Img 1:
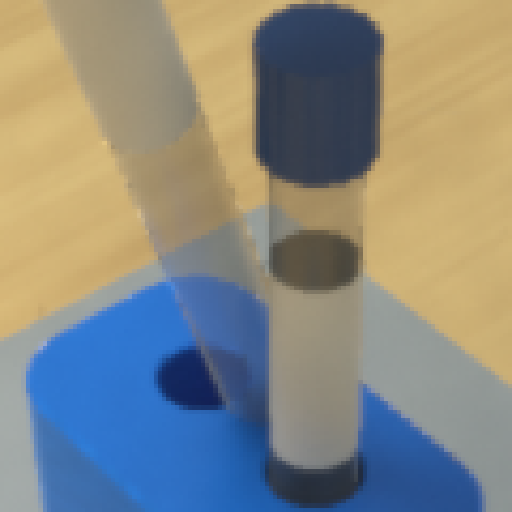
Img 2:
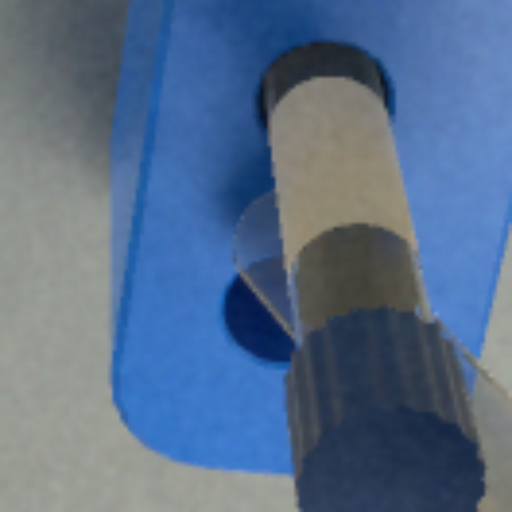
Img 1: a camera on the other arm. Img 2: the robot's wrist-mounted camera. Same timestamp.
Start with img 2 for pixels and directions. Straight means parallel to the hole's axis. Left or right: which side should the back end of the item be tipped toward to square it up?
Left

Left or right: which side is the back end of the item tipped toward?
Right

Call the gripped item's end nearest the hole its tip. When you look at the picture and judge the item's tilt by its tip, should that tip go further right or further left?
The tip should go further right.

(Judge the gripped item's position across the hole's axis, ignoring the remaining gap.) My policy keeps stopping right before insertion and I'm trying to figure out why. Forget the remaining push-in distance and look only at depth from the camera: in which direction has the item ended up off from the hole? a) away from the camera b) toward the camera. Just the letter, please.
b

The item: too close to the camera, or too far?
Too close

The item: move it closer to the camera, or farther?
Farther
